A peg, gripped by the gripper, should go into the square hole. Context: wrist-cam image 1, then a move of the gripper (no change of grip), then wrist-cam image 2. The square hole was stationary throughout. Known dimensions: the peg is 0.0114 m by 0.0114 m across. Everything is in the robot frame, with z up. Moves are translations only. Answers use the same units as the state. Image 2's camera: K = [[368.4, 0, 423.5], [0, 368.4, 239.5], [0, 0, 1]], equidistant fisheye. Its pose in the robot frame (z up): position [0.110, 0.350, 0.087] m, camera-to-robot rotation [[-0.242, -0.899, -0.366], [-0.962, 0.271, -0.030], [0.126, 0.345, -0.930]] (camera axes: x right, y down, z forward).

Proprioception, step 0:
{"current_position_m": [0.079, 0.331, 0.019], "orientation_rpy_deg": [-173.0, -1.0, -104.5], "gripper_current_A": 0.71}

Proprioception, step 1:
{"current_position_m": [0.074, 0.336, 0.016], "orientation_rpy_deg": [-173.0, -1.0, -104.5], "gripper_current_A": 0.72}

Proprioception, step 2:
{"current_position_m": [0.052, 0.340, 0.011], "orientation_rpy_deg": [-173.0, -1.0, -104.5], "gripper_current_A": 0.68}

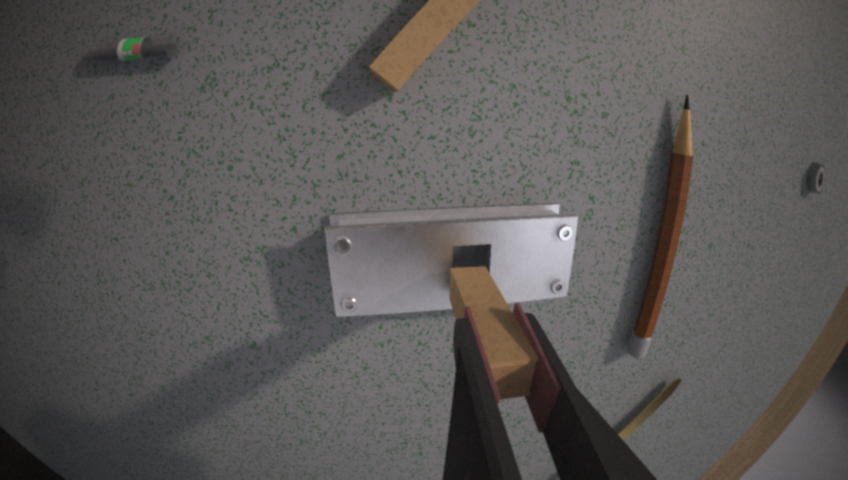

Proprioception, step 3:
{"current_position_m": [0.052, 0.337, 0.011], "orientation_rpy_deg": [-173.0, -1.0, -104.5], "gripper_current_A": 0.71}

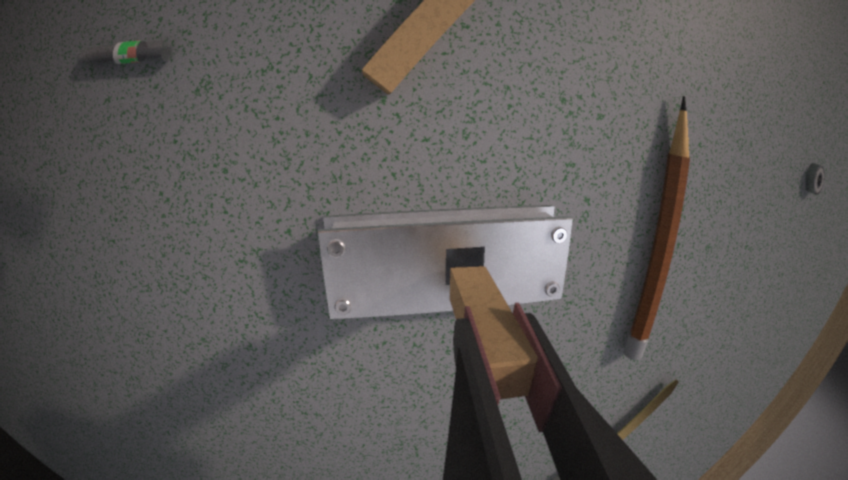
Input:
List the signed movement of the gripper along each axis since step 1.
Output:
[-0.022, 0.001, -0.005]
